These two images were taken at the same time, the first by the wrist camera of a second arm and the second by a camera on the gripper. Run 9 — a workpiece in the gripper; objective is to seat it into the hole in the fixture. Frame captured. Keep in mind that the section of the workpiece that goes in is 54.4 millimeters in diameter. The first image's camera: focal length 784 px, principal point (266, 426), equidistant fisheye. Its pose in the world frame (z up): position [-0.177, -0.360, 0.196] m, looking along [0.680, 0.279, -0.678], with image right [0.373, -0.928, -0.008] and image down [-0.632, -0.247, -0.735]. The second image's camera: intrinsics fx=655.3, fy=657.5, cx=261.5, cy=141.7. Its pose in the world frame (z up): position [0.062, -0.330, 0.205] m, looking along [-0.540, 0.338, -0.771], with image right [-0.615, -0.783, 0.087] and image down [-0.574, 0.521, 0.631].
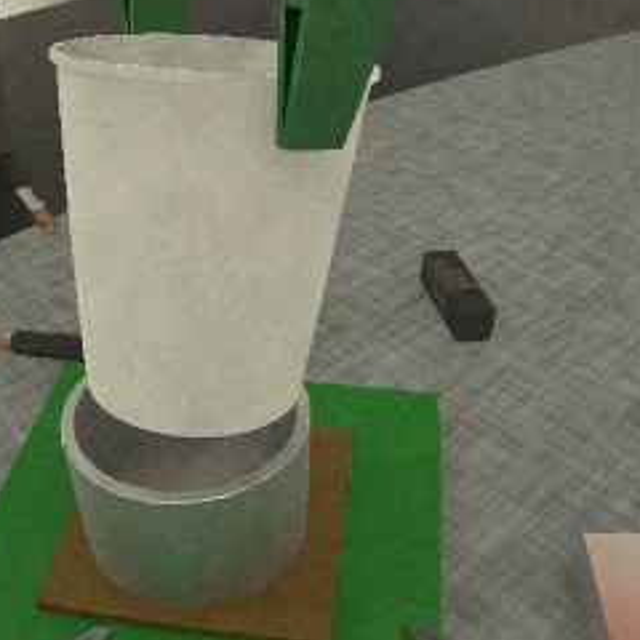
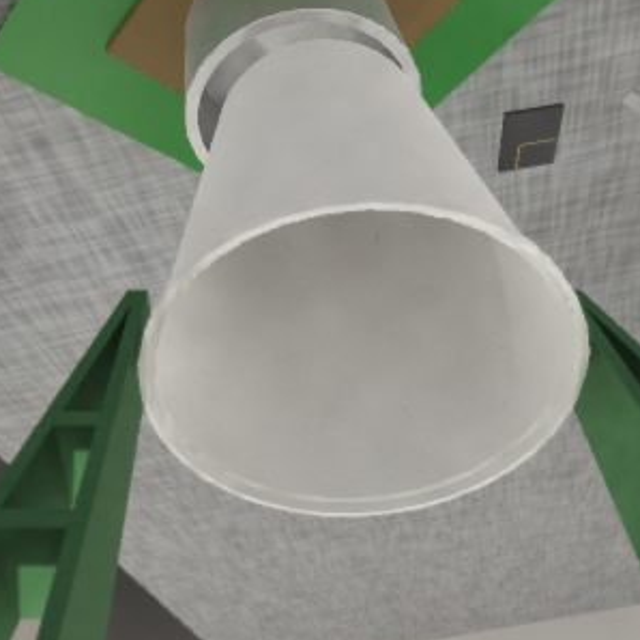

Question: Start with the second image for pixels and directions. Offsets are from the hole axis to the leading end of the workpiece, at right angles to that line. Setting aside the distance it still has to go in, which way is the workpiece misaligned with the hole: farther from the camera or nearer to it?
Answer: Nearer
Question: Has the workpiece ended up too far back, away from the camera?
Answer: No
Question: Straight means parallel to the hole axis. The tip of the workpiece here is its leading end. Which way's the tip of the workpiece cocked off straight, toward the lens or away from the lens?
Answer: Away
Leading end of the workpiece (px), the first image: (194, 376)
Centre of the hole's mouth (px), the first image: (184, 408)
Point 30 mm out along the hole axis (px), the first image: (175, 315)
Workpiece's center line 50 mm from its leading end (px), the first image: (205, 186)
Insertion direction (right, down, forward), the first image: [0.01, 0.73, 0.68]
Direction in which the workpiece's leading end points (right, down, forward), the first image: [-0.09, 0.83, 0.55]
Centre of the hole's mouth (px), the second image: (304, 116)
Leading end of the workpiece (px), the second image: (320, 135)
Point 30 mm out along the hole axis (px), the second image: (321, 189)
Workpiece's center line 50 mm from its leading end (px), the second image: (340, 257)
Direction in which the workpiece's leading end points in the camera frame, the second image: [0.00, -0.50, 0.87]
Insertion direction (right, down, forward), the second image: [-0.09, -0.63, 0.77]
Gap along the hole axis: 11.9 mm
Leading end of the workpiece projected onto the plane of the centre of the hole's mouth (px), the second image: (314, 109)
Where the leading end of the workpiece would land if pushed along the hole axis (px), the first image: (197, 411)
